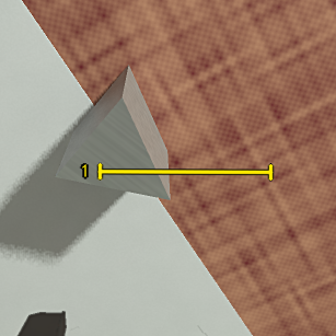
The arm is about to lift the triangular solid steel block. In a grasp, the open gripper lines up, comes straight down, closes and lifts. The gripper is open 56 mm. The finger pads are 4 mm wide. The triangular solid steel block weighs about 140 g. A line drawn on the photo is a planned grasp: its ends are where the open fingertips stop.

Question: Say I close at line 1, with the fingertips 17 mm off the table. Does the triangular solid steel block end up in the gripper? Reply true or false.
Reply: false
